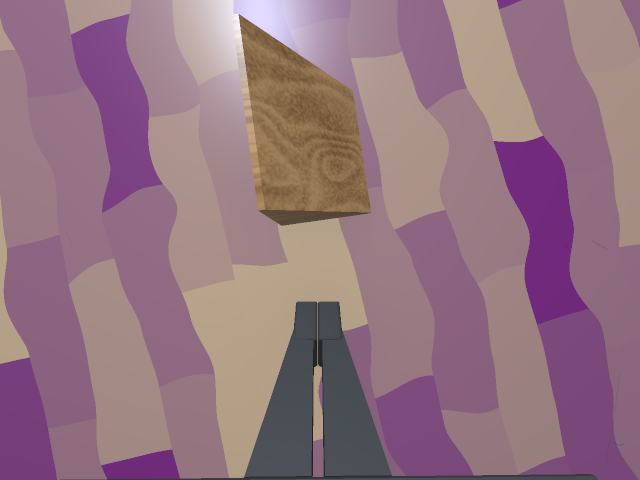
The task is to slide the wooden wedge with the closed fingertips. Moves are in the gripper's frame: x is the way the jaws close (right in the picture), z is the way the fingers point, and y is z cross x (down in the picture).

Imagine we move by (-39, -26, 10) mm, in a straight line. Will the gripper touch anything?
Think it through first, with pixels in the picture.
Path of the gripper's tip: (317, 315) to (222, 252)
Height above the table: 9 mm to 15 mm
Nothing is in the way.
Answer: No.

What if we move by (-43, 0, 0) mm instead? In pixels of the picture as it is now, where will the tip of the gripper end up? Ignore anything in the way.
(217, 315)
